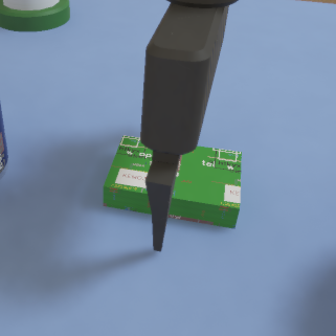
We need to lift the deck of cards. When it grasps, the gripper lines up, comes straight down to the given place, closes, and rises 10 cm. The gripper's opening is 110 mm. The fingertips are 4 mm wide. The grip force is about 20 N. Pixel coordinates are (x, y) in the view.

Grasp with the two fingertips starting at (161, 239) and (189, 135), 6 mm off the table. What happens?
It's held firmly, and lifts cleanly.
